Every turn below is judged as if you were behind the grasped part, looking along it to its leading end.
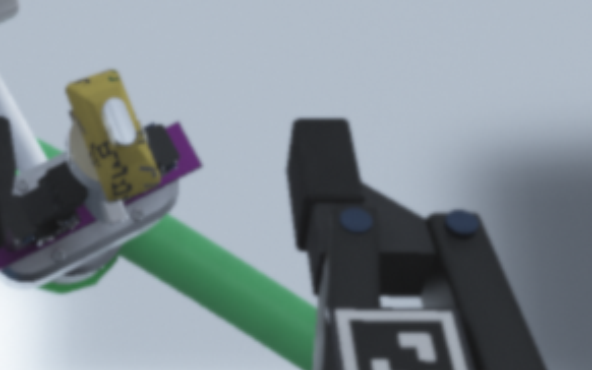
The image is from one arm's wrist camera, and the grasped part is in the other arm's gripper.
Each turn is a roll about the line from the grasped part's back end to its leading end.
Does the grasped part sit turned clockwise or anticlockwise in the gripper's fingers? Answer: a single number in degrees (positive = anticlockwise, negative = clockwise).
7
